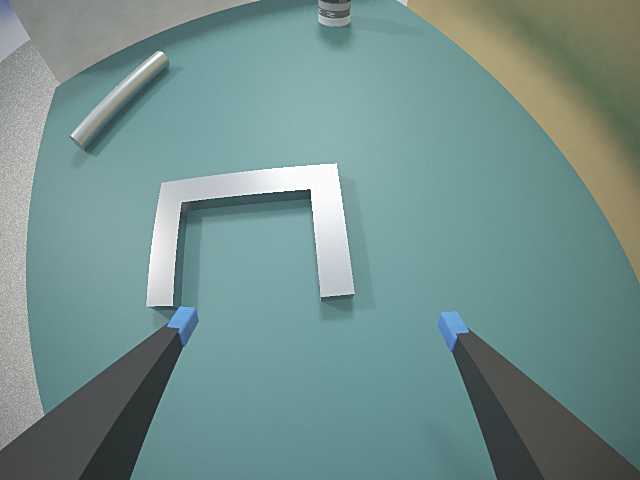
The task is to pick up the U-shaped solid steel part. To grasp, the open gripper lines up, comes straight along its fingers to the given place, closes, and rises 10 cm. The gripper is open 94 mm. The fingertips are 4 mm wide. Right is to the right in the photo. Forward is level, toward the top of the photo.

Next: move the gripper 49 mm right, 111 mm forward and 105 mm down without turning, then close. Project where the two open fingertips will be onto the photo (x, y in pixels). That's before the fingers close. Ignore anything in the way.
(321, 202) and (430, 205)

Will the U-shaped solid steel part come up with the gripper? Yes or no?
No

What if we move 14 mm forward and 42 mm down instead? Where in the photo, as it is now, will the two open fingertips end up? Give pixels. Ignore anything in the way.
(229, 301) and (407, 304)

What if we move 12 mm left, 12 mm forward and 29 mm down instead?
(200, 299) and (391, 305)

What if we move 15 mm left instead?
(165, 312) and (402, 321)

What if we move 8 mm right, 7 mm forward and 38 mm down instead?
(240, 314) and (423, 316)

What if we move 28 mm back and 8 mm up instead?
(184, 385) and (451, 390)

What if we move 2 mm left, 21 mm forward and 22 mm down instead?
(215, 278) and (414, 282)

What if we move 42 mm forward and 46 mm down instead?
(235, 254) and (401, 257)

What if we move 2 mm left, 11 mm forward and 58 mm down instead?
(233, 312) and (397, 315)
